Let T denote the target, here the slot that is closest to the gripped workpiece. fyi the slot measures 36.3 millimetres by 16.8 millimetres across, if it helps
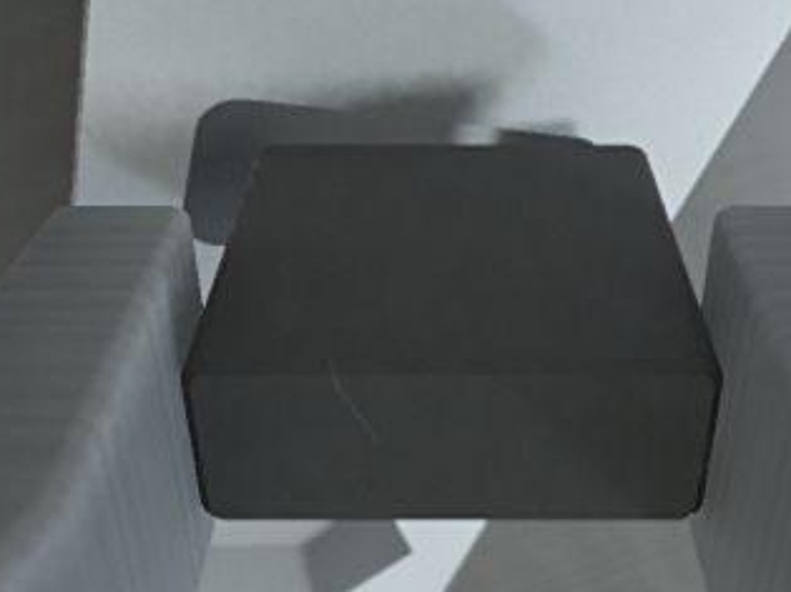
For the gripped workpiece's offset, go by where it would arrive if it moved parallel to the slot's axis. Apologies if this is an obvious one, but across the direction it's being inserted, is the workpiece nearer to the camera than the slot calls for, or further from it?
nearer

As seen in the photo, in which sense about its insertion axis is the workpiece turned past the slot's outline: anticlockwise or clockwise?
anticlockwise

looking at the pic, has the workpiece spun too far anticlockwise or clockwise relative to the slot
anticlockwise

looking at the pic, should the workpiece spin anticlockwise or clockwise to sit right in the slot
clockwise

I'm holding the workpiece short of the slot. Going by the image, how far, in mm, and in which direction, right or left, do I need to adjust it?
4.3 mm, left

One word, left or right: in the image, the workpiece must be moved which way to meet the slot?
left

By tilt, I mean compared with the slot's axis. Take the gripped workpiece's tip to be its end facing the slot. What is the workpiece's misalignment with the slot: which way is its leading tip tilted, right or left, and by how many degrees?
Right, 8 degrees

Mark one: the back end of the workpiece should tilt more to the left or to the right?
right

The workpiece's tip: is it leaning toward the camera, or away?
away

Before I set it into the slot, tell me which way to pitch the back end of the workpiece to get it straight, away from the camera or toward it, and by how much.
Away from the camera by 19°

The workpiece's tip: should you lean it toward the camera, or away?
toward
